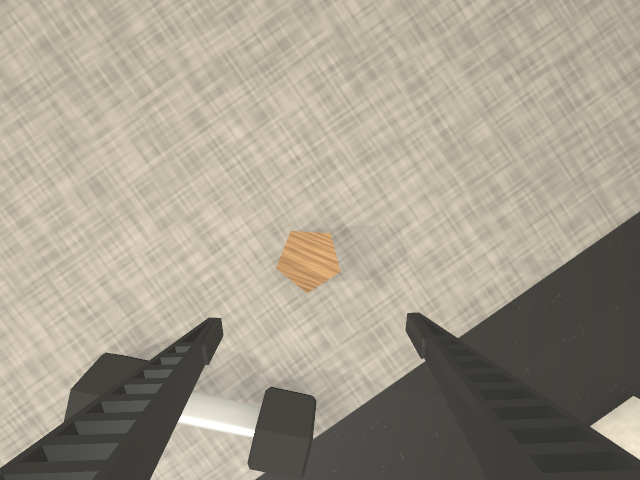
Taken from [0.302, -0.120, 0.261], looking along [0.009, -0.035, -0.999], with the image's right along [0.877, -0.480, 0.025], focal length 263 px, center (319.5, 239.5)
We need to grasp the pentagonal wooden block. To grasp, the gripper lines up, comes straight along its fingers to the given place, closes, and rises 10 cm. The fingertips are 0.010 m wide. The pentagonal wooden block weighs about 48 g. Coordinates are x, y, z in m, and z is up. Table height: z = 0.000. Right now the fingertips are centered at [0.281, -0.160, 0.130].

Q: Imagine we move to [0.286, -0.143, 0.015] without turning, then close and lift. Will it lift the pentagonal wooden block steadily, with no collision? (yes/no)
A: yes

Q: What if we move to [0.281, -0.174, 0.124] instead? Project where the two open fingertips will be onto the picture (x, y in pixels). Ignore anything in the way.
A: [240, 345] and [414, 341]

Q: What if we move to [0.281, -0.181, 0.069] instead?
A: [265, 321] and [390, 318]

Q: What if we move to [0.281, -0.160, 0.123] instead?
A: [227, 321] and [401, 317]
